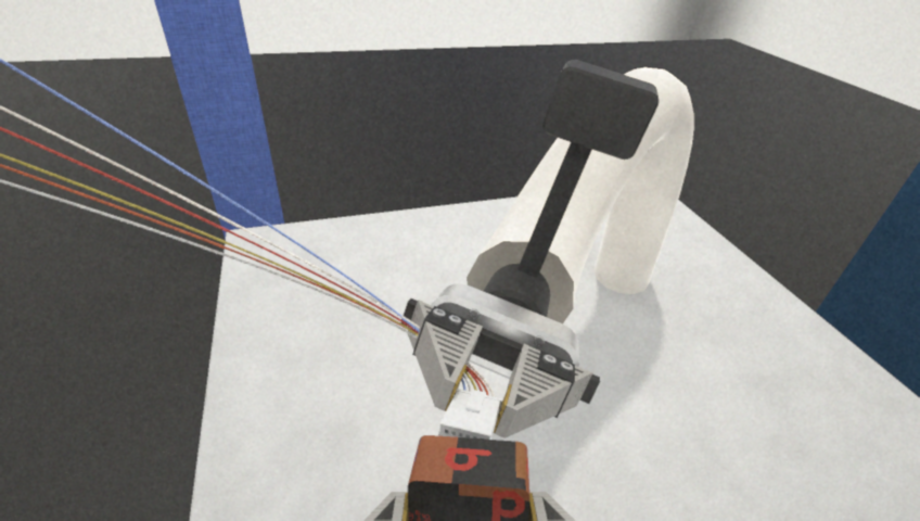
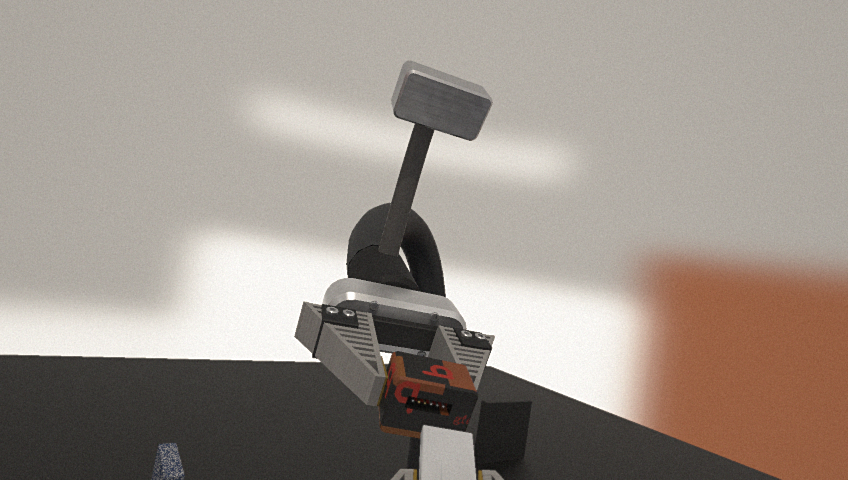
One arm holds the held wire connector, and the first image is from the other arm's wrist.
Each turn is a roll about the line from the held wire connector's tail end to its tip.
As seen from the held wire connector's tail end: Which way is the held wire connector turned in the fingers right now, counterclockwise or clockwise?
Clockwise
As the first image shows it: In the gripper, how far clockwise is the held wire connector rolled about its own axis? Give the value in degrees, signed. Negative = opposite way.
-12
